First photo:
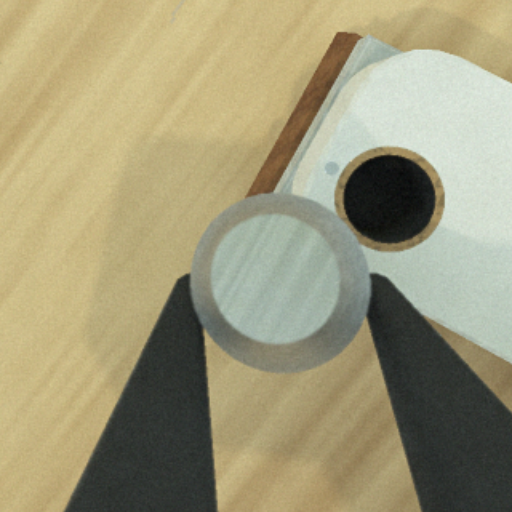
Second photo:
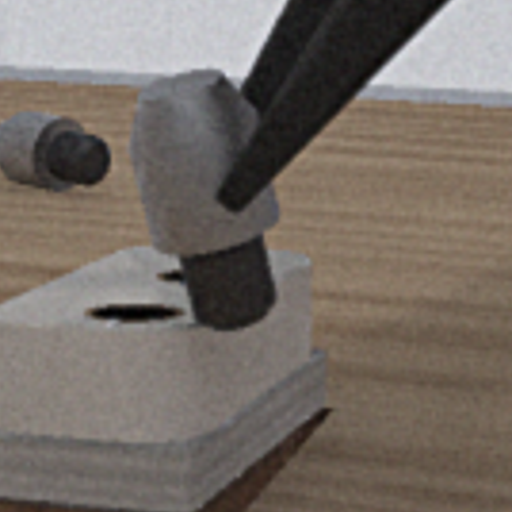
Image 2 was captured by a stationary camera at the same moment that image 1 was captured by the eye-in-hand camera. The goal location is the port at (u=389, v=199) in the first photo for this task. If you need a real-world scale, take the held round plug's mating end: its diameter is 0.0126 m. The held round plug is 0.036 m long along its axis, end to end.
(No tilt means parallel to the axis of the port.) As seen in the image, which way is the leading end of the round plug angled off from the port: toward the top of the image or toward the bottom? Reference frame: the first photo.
bottom
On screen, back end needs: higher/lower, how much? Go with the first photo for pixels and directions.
Lower, 15°
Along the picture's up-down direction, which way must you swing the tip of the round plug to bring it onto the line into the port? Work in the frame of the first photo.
Upward
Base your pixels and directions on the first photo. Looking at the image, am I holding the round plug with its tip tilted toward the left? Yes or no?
No
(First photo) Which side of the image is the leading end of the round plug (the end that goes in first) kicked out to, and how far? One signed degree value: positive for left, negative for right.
-7°
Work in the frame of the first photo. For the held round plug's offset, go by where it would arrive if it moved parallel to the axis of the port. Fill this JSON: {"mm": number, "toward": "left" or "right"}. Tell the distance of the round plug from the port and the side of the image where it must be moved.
{"mm": 14.6, "toward": "right"}
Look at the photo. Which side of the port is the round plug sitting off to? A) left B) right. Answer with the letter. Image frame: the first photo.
A
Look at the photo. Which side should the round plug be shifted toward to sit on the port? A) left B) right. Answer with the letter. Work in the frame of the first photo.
B
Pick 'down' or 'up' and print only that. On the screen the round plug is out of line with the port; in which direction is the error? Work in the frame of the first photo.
down
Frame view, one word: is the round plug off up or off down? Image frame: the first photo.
down
